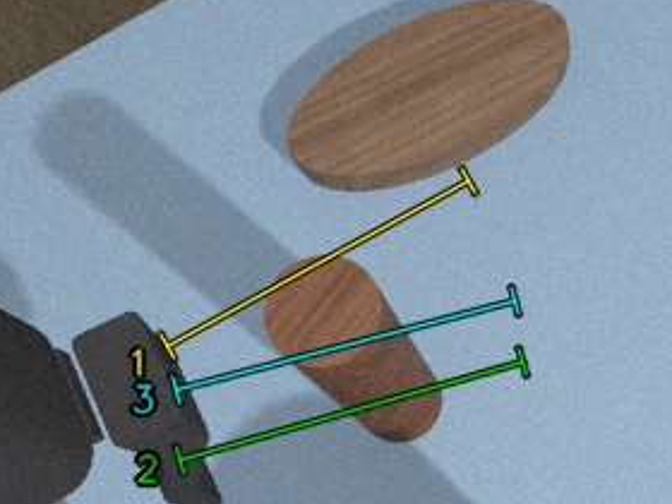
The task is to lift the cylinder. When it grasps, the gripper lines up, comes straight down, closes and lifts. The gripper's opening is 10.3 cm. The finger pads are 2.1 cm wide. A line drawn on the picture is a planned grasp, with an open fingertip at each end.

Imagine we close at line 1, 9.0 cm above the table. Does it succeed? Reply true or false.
false
